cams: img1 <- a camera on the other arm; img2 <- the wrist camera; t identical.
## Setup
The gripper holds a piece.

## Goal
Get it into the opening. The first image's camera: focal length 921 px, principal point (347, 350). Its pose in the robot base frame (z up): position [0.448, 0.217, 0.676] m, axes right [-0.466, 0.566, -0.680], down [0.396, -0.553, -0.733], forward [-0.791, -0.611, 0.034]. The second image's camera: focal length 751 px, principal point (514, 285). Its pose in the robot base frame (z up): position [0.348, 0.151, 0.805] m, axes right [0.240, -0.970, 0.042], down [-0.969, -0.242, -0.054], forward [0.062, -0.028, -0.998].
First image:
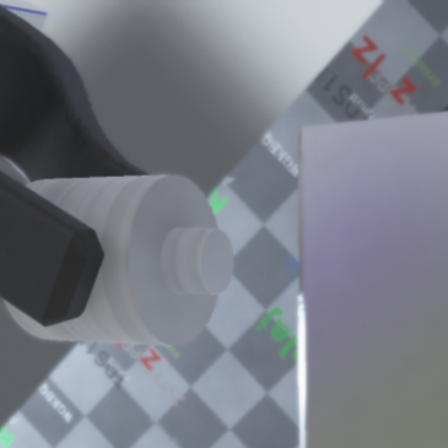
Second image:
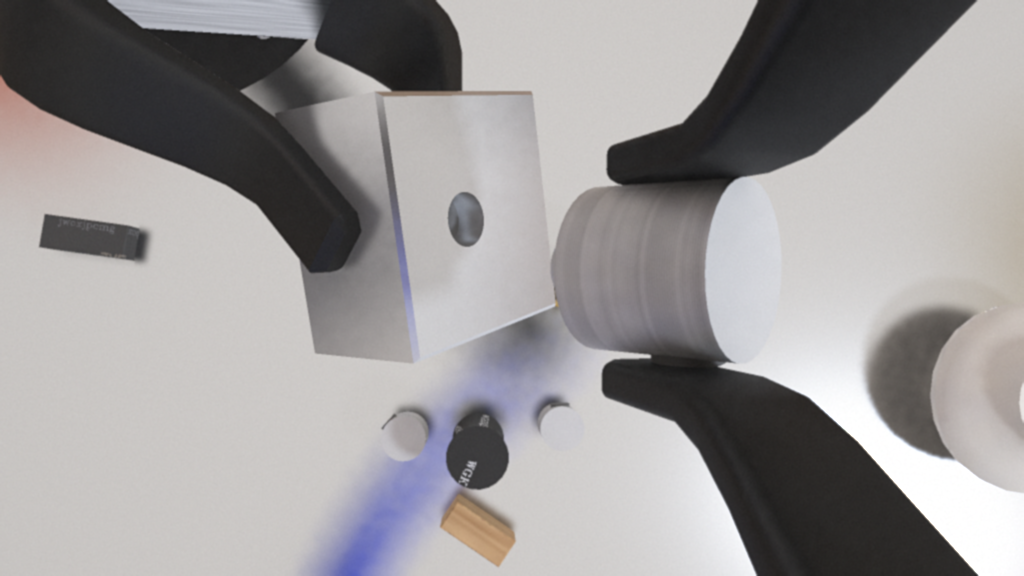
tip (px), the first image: (218, 261)
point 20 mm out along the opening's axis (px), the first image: (217, 313)
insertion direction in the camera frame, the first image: [0.93, -0.01, -0.37]
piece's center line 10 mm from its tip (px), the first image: (152, 260)
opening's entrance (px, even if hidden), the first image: (374, 310)
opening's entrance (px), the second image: (466, 219)
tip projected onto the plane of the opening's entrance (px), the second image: (443, 268)
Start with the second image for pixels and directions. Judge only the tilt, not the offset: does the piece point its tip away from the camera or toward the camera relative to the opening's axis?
away
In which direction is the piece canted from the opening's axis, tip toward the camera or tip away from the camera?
away
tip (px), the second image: (567, 267)
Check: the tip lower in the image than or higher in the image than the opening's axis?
lower
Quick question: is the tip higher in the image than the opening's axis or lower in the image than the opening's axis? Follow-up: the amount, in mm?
8 mm lower
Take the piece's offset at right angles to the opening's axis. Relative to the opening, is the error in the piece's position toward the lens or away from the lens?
Toward the lens
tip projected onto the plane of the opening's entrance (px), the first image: (394, 252)
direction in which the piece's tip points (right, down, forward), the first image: [0.92, 0.04, -0.38]
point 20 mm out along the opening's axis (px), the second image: (567, 213)
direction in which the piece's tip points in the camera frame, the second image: [-0.77, -0.03, 0.64]
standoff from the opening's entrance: 24 mm
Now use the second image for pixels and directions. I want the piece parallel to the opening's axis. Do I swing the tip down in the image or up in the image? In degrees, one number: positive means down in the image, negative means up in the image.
0.9
